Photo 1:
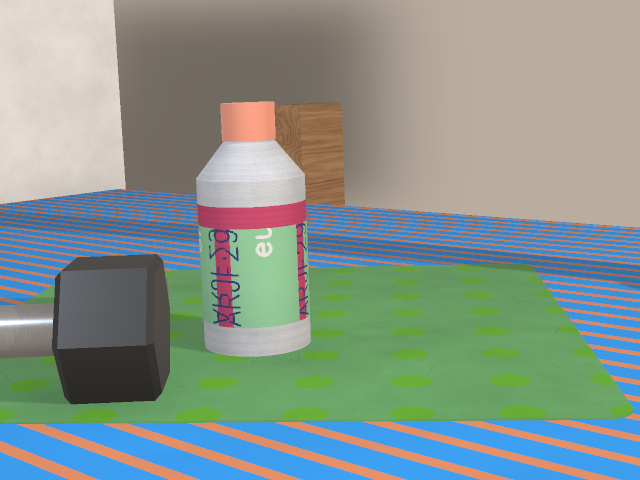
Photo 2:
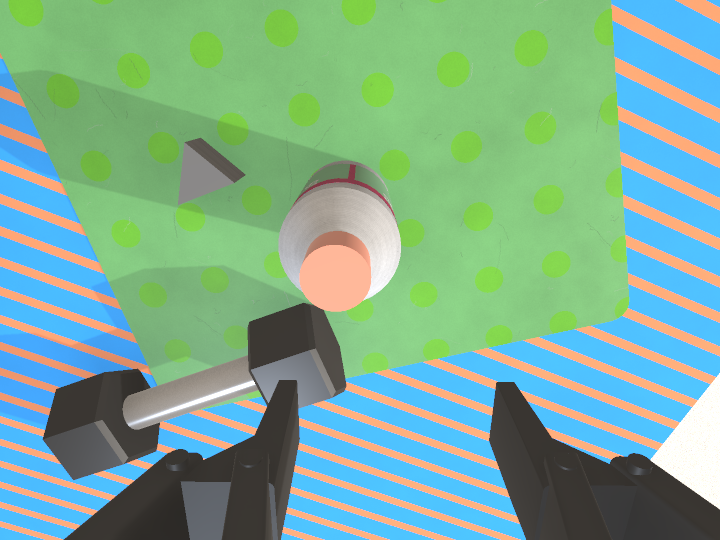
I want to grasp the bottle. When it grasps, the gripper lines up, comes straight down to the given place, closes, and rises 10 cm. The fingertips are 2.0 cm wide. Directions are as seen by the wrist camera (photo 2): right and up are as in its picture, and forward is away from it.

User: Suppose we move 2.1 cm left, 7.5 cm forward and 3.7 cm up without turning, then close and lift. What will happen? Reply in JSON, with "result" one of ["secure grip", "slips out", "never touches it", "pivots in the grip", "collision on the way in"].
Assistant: {"result": "secure grip"}

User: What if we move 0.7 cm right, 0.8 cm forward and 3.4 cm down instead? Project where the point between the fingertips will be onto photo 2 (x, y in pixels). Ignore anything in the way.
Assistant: (417, 520)

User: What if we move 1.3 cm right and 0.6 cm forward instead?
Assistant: (439, 404)

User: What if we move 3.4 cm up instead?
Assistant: (395, 291)

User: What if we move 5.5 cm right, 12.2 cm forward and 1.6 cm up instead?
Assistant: (481, 313)

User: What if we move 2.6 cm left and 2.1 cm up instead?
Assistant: (302, 334)

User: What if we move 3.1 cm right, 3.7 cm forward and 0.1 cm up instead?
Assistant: (475, 377)
